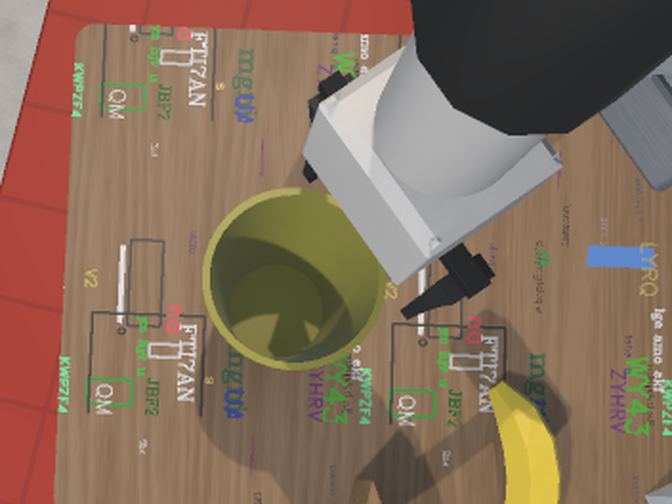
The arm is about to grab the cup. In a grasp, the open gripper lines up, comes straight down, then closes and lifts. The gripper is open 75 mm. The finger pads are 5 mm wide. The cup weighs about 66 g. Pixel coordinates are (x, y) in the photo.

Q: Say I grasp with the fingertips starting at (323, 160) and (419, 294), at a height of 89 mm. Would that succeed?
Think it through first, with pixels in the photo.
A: Way in: clear.
Between the pads: nothing. They close 7 mm short of it.
Answer: No
